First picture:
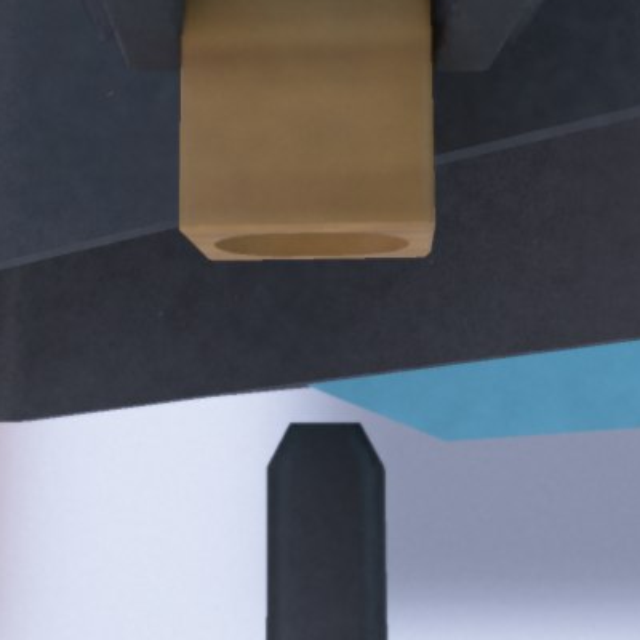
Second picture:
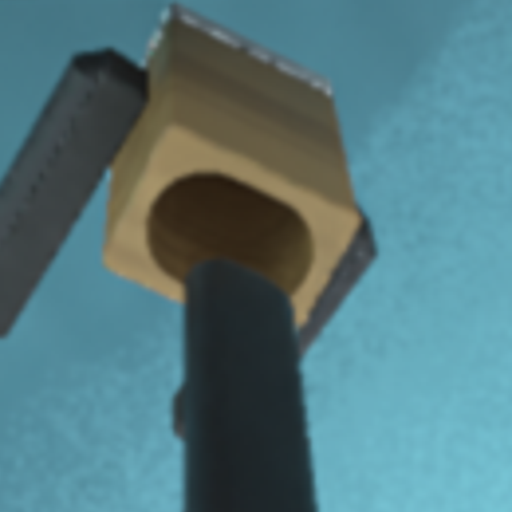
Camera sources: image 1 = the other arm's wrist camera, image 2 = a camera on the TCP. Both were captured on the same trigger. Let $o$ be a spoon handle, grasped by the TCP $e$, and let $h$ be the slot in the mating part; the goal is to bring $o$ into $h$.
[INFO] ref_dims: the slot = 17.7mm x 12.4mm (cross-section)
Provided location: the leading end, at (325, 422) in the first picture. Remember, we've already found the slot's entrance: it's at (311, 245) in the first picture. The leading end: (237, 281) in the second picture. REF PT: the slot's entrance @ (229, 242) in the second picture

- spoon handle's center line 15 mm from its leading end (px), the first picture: (326, 593)
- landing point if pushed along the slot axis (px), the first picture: (323, 249)
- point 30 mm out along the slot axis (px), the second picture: (237, 379)

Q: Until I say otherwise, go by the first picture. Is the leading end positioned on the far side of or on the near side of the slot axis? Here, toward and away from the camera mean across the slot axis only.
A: far side
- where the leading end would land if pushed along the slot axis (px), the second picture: (233, 215)
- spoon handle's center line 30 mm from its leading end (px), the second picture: (247, 441)

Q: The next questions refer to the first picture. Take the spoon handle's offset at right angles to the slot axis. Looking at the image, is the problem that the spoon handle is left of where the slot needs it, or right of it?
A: It's right of it.

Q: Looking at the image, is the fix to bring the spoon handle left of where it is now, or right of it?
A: The fix is to bring it left.
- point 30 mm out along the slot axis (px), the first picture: (313, 586)
